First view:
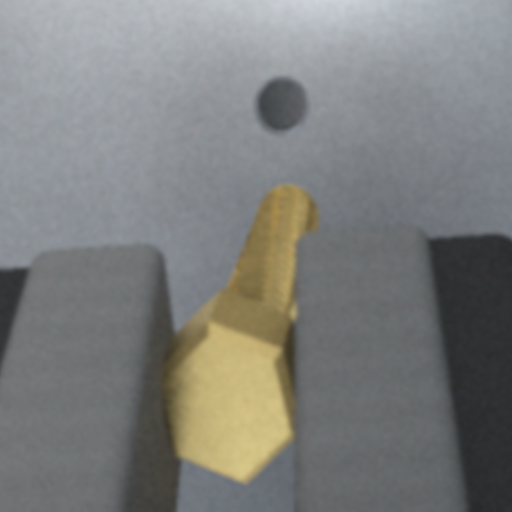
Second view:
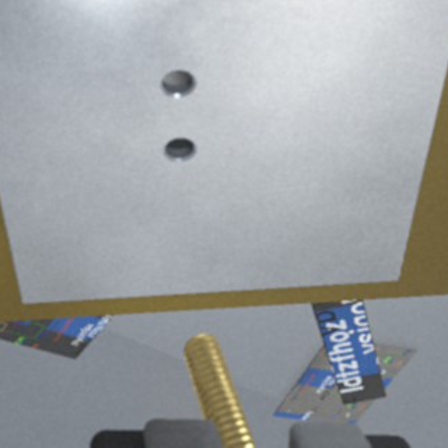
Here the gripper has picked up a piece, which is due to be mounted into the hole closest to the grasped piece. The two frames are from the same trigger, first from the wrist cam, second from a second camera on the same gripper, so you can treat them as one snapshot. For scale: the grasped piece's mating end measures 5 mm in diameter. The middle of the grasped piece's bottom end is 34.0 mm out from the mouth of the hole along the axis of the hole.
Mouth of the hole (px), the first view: (281, 105)
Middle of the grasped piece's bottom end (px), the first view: (289, 215)
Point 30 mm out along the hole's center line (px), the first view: (263, 182)
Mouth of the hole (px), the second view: (179, 150)
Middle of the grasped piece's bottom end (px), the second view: (200, 346)
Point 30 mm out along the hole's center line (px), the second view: (210, 321)
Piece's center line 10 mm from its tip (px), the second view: (227, 428)
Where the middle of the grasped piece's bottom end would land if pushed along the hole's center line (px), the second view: (168, 144)
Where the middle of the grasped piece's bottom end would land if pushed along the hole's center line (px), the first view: (302, 117)

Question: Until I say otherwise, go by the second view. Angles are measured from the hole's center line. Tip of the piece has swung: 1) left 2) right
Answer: 1

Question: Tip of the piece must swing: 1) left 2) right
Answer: 2

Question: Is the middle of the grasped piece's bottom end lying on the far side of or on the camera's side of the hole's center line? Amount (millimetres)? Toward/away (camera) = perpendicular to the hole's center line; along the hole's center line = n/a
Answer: 1.9 mm to the camera's side

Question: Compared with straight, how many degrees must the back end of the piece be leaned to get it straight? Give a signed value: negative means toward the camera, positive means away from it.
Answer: +7°

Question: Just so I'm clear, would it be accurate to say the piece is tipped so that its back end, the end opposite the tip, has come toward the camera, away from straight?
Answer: Yes

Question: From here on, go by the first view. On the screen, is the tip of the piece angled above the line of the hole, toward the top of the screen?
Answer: Yes

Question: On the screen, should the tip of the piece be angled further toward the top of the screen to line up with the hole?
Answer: No
